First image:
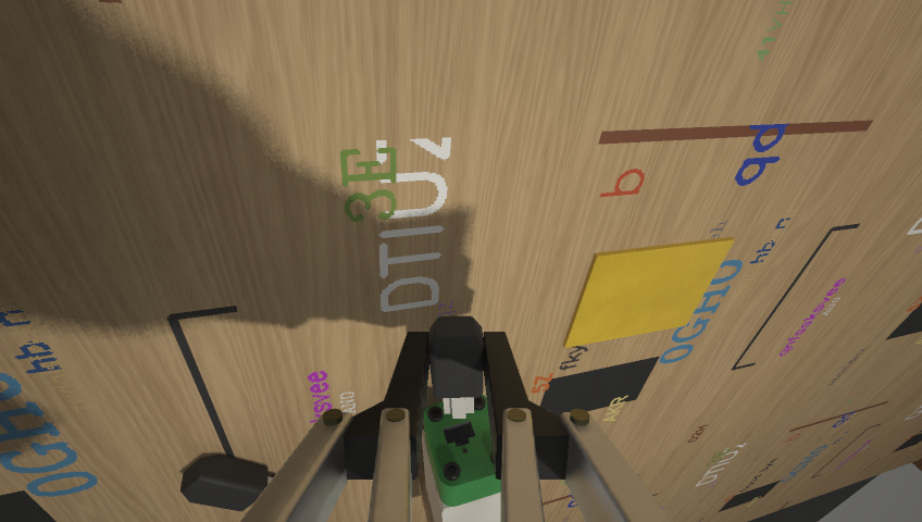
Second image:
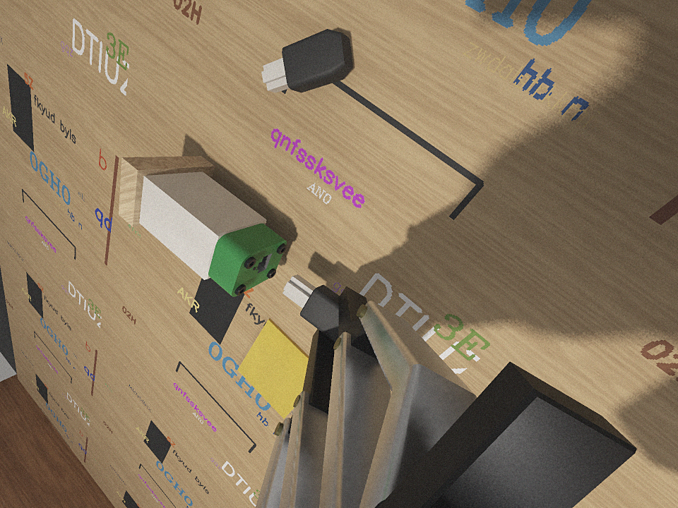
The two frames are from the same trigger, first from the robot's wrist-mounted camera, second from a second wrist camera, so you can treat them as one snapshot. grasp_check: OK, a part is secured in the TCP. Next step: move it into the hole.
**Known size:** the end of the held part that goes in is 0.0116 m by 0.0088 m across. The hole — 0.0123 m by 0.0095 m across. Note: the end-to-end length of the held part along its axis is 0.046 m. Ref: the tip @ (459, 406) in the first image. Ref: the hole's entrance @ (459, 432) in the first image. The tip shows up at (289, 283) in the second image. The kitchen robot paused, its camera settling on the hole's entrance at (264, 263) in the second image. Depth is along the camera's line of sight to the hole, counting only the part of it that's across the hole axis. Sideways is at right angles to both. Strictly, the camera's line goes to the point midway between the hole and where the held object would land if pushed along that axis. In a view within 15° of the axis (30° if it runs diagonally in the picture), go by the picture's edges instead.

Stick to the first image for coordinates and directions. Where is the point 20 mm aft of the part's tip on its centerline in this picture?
(457, 374)

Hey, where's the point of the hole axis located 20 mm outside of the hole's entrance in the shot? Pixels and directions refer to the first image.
(459, 405)

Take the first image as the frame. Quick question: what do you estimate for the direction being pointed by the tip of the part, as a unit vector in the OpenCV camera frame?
[0.03, 0.79, 0.61]

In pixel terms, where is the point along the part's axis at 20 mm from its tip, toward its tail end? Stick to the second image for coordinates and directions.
(318, 304)

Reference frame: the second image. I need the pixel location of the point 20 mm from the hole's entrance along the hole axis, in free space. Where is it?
(291, 284)

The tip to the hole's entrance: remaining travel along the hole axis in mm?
19.2 mm

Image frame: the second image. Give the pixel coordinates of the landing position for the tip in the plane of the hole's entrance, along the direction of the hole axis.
(264, 263)

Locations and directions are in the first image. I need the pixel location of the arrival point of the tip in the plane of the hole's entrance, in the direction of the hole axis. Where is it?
(458, 432)

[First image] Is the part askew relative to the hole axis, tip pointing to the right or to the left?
right

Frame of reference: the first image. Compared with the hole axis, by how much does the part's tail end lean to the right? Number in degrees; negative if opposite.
-2

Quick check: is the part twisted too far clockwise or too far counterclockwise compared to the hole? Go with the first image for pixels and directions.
clockwise

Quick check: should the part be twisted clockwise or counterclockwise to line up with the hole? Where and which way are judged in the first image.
counterclockwise

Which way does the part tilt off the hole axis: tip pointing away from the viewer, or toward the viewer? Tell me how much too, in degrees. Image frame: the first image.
1° toward

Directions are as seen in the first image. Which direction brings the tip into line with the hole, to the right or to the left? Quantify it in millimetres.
0.0 mm
